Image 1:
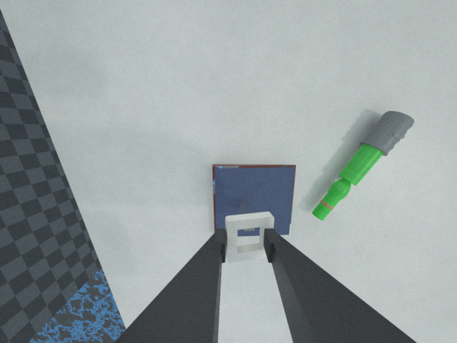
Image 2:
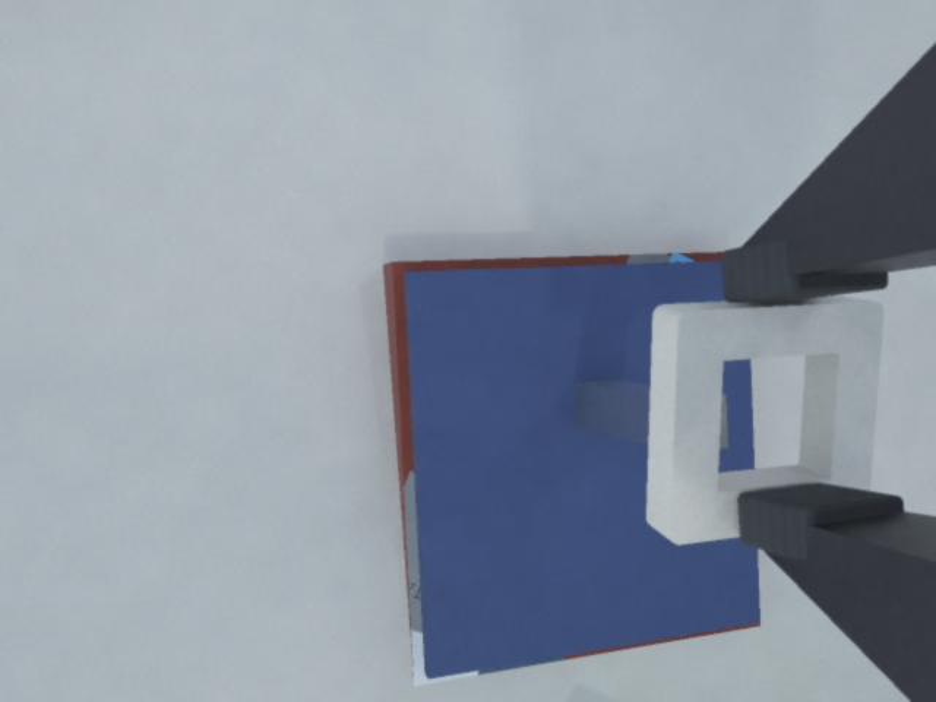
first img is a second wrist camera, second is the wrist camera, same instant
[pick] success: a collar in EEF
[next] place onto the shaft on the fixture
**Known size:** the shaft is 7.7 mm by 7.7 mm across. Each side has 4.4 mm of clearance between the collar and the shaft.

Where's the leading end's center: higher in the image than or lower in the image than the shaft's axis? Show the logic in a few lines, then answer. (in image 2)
Leading end at [748, 409], shaft at [703, 423]
Gap along the axis ≈ 9.8 mm
Pushed straight on, it lands at [707, 403]
Its miss has a component of 19.8 px up in the image
Scale that way ≈ 7.07 px/mm
Offset = 19.8 / 7.07 = 2.8 mm
=> Higher
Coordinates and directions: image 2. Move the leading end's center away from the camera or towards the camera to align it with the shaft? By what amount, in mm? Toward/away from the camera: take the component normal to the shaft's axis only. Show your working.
Image 2: leading end at [748, 409], shaft at [703, 423]
Image 1: leading end at [247, 233], shaft at [249, 226]
Let g be the gap along the axis, d the offset away from image 2's camera, and s the offset downward in image 2
s ≈ -2.8 mm
In image 2 it looks 5.3 mm out along the axis: 0.54 g + 0.84 d + 0.02 s = 5.3
In image 1 it looks 4.2 mm out along the axis: 0.55 g - 0.74 d + 0.39 s = 4.2
Solving: g = 9.8 mm, d = 0.1 mm
=> Towards, 0.1 mm
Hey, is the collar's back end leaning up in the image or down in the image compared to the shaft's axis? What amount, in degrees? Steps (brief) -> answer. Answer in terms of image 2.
Leading end at [748, 409]
10 mm back along its center line: [796, 429]
If it were straight, that would be at [797, 416]
The difference has a component of 12.3 px down in the image
At about 8.3 px/mm, that's 12.3 / 8.3 = 1.5 mm
Its back end leans asin(1.5 / 10) = 9° that way, so its leading end points up in the image
=> Down, 9°
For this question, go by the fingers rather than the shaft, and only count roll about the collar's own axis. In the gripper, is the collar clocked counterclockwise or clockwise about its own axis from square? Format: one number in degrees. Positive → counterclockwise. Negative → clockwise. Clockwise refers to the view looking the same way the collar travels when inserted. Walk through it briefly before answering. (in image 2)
Across its leading end, its midline runs from [742, 514] to [754, 299]
Square in the fingers, that would run from [743, 514] to [753, 299]
So it's rolled about 0°
=> 0
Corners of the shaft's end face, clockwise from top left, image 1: [243, 221], [254, 220], [254, 230], [243, 231]
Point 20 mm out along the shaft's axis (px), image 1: [254, 244]
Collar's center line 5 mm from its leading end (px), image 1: [249, 238]
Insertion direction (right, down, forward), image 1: [-0.04, -0.25, 0.97]
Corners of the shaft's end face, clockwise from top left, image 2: [678, 397], [726, 393], [728, 447], [680, 452]
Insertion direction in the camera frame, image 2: [-0.29, -0.02, 0.96]
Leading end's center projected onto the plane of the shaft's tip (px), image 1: [245, 225]
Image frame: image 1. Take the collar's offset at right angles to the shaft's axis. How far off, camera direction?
1.4 mm too close to the camera.
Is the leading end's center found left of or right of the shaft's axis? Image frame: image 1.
Left
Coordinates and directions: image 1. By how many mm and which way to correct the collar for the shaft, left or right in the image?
2.4 mm right
